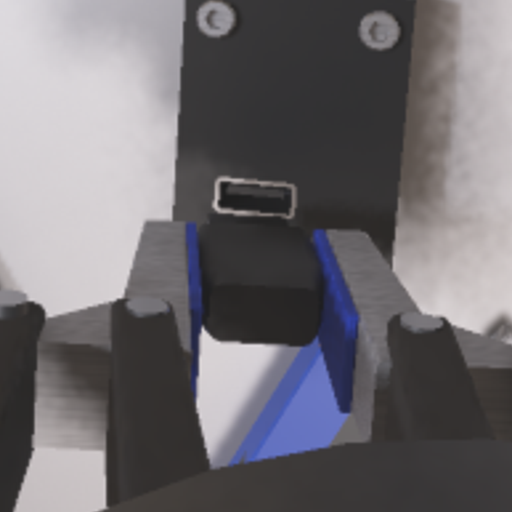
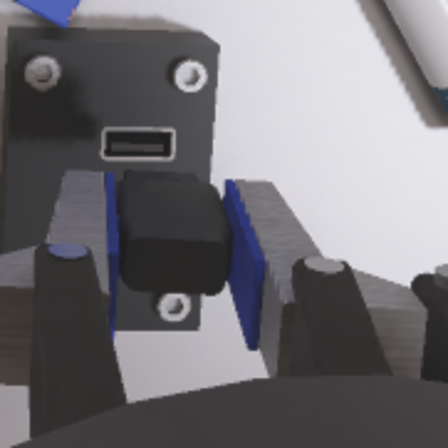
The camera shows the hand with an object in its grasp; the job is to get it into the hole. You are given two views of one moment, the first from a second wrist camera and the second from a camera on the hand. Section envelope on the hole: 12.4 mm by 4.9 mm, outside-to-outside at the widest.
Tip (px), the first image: (246, 228)
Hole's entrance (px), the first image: (254, 198)
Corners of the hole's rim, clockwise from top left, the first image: (219, 180), (292, 187), (290, 215), (217, 208)
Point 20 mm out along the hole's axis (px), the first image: (245, 235)
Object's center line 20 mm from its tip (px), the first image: (255, 274)
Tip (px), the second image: (160, 184)
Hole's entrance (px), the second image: (138, 143)
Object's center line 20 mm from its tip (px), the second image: (168, 227)
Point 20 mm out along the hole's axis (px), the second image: (160, 177)
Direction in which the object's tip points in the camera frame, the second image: [0.01, -0.16, 0.99]
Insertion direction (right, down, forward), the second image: [-0.13, -0.15, 0.98]
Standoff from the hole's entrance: 19.9 mm
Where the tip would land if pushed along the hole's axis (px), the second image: (138, 149)
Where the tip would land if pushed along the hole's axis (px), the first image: (255, 191)
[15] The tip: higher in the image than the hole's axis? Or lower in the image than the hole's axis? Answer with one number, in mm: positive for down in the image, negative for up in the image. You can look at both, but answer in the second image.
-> +1.1
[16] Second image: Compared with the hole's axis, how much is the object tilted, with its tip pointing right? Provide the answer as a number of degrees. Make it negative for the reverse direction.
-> +8
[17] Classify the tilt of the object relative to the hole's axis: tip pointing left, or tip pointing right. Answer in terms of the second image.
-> Right
